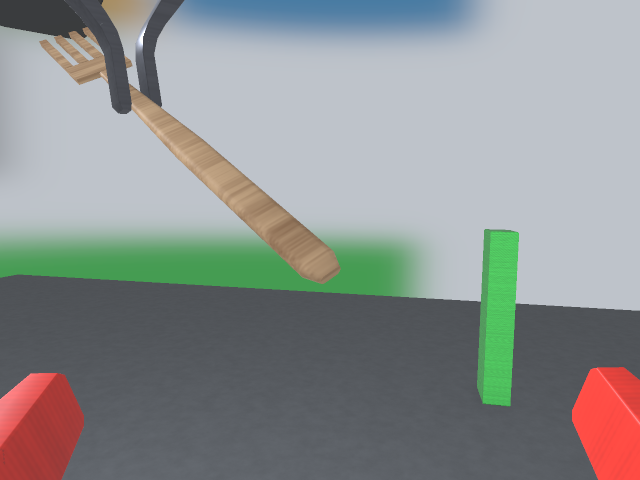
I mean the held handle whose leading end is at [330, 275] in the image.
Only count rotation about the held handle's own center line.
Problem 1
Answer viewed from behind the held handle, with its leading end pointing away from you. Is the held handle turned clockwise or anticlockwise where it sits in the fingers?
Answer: clockwise
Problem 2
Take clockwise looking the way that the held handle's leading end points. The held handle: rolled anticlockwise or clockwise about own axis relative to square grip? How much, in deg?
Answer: clockwise, 27°
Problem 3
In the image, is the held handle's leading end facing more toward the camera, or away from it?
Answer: toward
